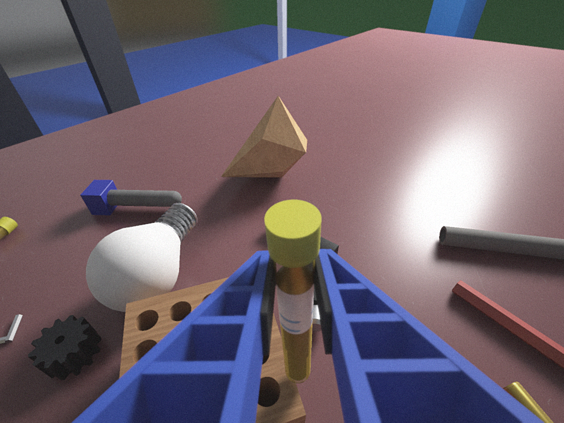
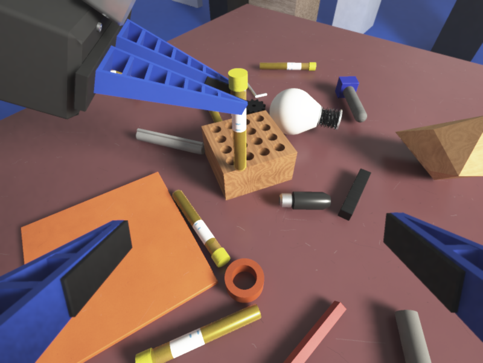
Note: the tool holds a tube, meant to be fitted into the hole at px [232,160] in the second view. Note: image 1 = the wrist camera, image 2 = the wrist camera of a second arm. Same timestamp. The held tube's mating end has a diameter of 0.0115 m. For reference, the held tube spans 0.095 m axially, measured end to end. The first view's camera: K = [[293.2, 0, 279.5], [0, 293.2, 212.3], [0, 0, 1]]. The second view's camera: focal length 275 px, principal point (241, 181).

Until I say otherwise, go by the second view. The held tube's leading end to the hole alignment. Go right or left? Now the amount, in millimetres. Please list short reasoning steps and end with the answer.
Leading end at (240, 167), hole at (232, 160)
Gap along the axis ≈ 4.4 mm
Pushed straight in, it lands at (240, 170)
Its miss has a component of 7.7 px right
Scale that way ≈ 1.01 px/mm
Offset = 7.7 / 1.01 = 7.6 mm
=> left, 7.6 mm

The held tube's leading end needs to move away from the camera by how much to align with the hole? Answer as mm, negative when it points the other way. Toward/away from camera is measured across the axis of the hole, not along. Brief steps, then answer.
The second view: leading end at (240, 167), hole at (232, 160)
The first view: leading end at (297, 370), hole at (266, 391)
Let g be the gap along the axis, d the offset away from the second view's camera, and s the offset to the right in the second view
s ≈ 7.6 mm
In the second view it looks -7.0 mm out along the axis: 0.7 g + 0.71 d - 0.01 s = -7.0
In the first view it looks 15.2 mm across the axis (right is positive): -0.97 d + 0.23 s = 15.2
Solving: g = 4.2 mm, d = -13.9 mm
=> +13.9

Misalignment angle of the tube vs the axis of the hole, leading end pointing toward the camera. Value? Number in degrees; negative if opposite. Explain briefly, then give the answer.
If it were straight, the tube would be seen about 43° from end-on
It's seen about 45° from end-on
Its upper end leans 45 - 43 = 2° away from the camera, so its leading end points toward the camera
=> +2

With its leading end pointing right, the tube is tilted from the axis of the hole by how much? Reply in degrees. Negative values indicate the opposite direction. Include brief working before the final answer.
Leading end at (240, 167)
50 mm back along its center line: (239, 124)
If it were straight, that would be at (239, 126)
The difference has a component of 0.2 px left
At about 1.21 px/mm, that's 0.2 / 1.21 = 0.2 mm
Its upper end leans asin(0.2 / 50) = 0° that way
=> 0
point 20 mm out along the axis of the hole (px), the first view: (264, 374)
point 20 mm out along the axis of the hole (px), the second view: (231, 145)
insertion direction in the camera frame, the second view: [0.01, 0.64, 0.77]
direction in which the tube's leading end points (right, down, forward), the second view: [0.01, 0.67, 0.74]
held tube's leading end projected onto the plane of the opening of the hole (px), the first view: (297, 374)

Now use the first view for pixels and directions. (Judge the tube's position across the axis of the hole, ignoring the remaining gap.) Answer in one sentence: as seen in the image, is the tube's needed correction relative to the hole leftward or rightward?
Its needed correction is leftward.

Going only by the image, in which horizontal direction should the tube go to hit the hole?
Leftward
